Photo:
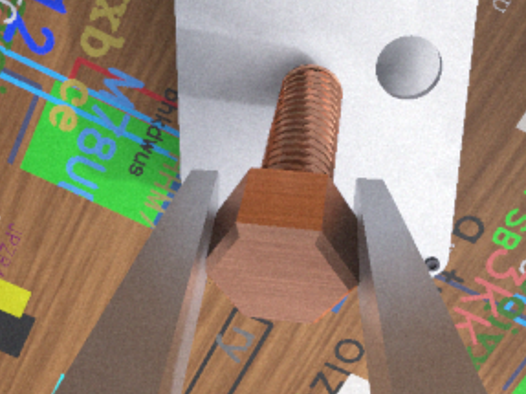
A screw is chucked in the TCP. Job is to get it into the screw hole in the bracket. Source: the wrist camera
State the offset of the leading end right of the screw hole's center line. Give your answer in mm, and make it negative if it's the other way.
-31
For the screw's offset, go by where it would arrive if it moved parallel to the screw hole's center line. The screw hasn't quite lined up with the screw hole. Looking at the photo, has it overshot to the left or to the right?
It has overshot to the left.
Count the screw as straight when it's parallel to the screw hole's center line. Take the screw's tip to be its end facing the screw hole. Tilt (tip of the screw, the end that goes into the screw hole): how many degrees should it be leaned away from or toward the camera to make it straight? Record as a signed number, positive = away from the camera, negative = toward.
16°
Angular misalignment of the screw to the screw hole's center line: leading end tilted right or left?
Right
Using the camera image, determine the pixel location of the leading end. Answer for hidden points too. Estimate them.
[312, 89]
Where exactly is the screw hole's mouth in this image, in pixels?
[409, 68]
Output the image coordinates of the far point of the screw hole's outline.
[417, 98]
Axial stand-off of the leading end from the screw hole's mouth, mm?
4 mm
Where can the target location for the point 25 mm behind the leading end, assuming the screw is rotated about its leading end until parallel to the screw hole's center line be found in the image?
[313, 114]
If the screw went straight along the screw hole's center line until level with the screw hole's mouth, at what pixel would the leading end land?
[312, 86]
